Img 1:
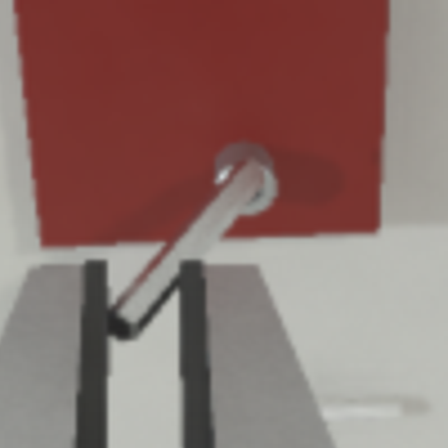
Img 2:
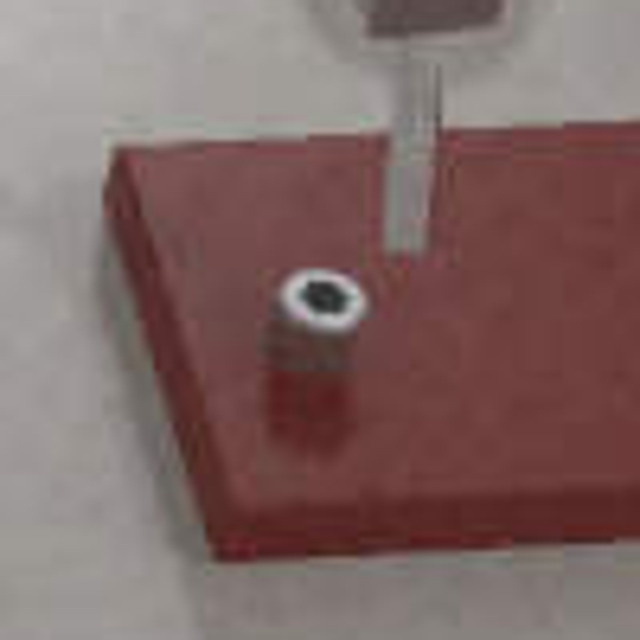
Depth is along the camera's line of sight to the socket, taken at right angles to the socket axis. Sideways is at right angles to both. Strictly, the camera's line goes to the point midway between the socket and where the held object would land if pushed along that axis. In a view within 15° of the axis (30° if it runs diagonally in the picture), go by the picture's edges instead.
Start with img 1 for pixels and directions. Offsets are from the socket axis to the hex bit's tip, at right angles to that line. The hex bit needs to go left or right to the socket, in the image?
Left
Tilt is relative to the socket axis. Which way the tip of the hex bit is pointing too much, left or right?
It points too much to the right.
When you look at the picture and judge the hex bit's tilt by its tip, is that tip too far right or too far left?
The tip is too far right.
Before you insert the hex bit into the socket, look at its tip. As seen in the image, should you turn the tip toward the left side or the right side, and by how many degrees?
The left side, 27 degrees
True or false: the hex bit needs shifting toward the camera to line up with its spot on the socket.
False
